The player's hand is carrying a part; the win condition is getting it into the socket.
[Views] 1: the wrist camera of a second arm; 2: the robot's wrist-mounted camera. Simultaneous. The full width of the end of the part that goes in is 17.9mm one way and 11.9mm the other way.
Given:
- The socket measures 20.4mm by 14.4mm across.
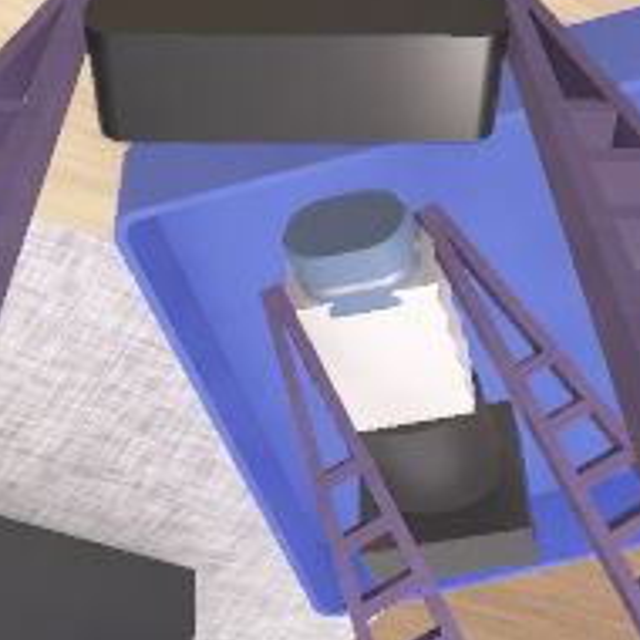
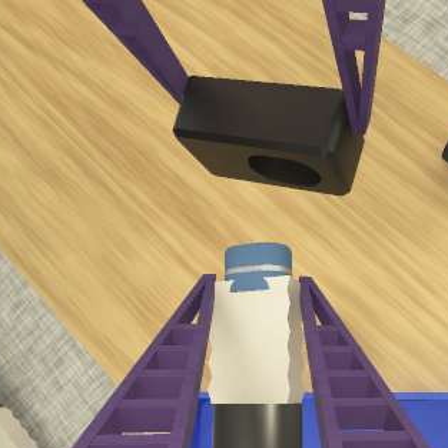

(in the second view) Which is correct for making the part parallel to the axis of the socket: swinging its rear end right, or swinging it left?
left
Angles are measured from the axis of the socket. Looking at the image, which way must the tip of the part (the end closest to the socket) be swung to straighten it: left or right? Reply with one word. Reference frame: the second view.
right
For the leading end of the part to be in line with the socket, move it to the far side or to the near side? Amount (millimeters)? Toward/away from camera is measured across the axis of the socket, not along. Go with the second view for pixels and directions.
1 mm to the far side
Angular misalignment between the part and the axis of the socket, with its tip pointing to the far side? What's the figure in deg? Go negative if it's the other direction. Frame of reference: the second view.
7
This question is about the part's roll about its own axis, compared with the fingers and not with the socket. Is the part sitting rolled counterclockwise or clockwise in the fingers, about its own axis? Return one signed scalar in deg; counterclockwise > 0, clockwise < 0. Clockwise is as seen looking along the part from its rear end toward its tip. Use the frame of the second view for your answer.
23
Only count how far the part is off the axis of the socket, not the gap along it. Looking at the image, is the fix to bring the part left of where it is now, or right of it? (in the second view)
The fix is to bring it right.
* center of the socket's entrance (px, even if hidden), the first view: (350, 86)
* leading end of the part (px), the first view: (343, 223)
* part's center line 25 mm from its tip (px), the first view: (386, 337)
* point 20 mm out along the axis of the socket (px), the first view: (345, 205)
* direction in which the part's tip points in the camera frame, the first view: [-0.24, -0.74, -0.63]
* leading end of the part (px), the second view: (258, 250)
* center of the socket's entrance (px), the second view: (284, 171)
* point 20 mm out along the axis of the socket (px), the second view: (263, 243)
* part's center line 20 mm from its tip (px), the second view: (257, 325)
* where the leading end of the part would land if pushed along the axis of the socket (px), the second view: (282, 169)
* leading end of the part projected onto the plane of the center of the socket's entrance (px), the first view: (348, 90)
